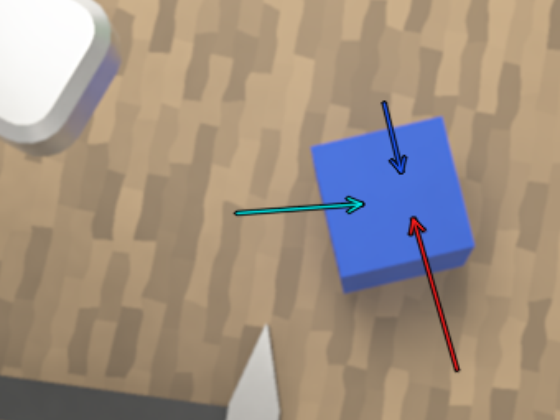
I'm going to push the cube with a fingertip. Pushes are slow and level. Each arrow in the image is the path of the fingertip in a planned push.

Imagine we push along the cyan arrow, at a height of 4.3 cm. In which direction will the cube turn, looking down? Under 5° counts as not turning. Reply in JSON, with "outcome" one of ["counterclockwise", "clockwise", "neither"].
{"outcome": "neither"}

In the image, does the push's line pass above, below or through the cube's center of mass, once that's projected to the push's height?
Through it

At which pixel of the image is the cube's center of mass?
(390, 209)

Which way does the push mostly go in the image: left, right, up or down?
right

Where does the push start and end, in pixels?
From (236, 213) to (361, 204)
